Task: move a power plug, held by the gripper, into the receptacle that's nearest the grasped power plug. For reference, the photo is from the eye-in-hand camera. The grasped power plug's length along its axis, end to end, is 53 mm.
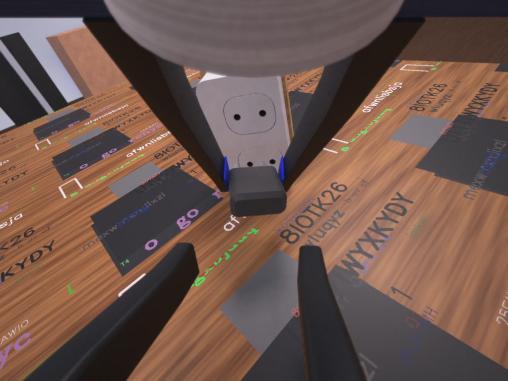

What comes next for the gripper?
Swing the power plug's tail end 11.7 degrees left and 11.0 degrees farther from the camera, pivoting on its tip. Twist it 11.7 degrees counterclockwise, as seen from its tail end. Move the power plug 8.7 mm right and 11.3 mm farther from the camera. Then slide it straight in.
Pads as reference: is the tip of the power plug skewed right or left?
left
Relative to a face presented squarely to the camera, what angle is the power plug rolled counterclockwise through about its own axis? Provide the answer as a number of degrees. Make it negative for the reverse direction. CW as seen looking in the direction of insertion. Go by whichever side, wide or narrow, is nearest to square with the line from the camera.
-10.4
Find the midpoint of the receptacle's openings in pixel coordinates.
(261, 163)
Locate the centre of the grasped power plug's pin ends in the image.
(249, 164)
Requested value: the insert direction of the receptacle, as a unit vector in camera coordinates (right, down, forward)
[0.11, -0.66, 0.74]
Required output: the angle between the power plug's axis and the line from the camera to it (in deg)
27.8
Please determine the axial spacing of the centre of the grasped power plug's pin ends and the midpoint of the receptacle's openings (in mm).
19.5
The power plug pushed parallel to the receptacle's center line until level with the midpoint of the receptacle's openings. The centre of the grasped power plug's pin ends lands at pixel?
(252, 149)
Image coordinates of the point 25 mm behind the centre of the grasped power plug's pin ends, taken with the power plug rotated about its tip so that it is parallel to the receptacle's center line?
(244, 186)
